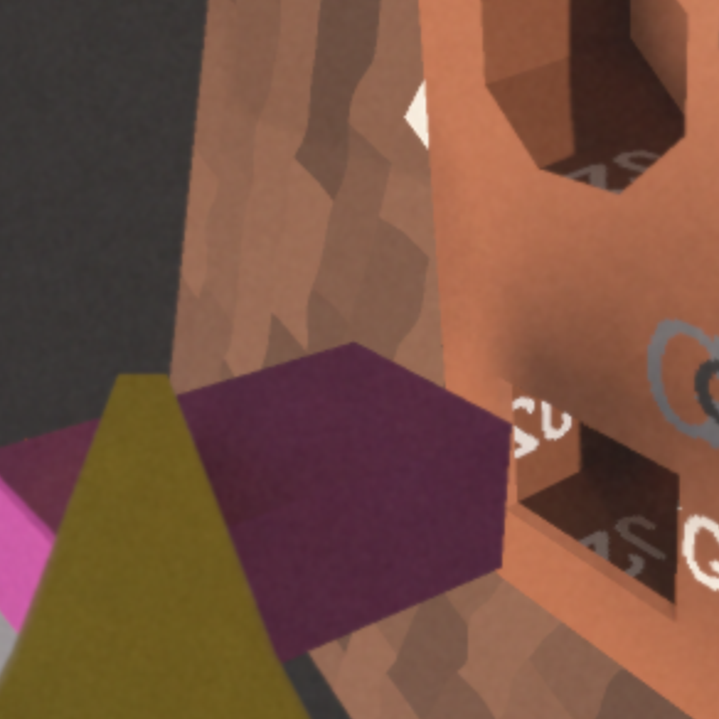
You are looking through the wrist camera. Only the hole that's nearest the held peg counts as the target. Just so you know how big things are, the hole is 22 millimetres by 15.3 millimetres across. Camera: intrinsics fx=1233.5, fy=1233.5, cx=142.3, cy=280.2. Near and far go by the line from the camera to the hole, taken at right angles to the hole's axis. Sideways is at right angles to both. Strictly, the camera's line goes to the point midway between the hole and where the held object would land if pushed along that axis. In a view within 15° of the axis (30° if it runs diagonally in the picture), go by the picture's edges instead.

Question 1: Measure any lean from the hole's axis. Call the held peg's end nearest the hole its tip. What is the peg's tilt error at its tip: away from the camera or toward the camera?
The tip is off by 8° away from the camera.

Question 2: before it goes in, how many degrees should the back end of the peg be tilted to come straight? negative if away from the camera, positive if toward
-8°

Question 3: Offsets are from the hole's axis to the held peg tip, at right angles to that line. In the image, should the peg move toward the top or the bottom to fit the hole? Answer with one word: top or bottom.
bottom

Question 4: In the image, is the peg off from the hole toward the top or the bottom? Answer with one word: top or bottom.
top

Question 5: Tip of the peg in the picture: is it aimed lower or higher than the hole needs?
lower

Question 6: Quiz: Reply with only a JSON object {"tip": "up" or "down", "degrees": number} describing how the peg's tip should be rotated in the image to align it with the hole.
{"tip": "up", "degrees": 3}
